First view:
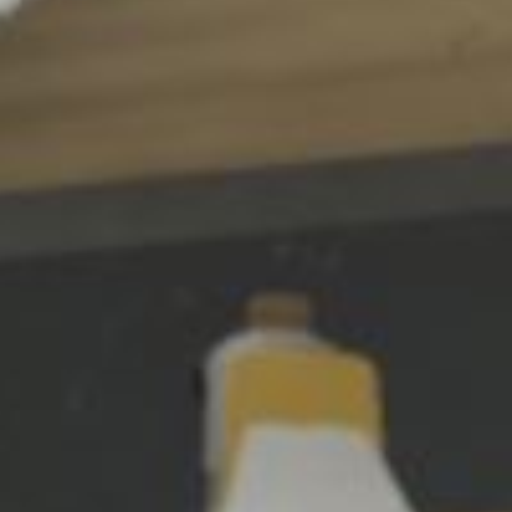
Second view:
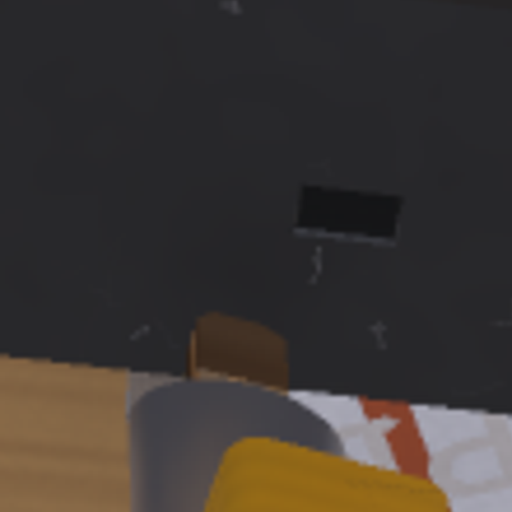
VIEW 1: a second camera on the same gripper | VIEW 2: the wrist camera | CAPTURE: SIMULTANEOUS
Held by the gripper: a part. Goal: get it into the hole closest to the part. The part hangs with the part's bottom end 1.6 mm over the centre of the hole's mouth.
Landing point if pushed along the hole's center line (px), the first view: (278, 297)

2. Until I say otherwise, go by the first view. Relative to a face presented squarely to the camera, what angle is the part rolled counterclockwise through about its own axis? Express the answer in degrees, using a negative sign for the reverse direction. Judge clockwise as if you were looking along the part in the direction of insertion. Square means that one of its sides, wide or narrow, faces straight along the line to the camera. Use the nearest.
-3
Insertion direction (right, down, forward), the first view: [0.01, -0.11, 0.99]

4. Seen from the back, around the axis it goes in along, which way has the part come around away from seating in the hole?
Clockwise

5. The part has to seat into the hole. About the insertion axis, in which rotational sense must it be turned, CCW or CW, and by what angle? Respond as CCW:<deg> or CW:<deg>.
CCW:9
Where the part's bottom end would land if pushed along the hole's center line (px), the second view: (236, 305)
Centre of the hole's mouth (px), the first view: (228, 385)

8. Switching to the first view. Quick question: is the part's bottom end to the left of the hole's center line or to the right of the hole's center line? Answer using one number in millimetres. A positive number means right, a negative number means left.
3
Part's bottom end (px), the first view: (278, 302)
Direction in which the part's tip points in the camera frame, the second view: [0.00, -0.58, 0.82]
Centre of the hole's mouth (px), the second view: (349, 215)
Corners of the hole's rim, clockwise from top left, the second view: (304, 187), (402, 200), (393, 242), (295, 230)

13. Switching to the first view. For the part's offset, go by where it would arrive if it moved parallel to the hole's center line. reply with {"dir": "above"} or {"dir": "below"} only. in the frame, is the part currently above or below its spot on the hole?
{"dir": "above"}

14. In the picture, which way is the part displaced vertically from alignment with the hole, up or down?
Up

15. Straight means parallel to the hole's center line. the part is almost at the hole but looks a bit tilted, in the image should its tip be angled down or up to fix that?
its tip should be angled down.

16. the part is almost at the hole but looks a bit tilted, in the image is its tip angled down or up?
its tip is angled up.
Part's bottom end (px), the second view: (235, 329)
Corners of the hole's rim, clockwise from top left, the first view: (195, 372), (257, 366), (260, 399), (199, 405)

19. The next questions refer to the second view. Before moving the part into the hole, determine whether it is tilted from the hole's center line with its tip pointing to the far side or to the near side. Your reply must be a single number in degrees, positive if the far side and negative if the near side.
14

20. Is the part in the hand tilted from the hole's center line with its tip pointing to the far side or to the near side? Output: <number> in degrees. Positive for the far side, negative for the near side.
14

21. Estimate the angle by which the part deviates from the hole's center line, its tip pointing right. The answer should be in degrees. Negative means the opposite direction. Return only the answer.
-2

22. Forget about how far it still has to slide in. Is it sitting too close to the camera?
No
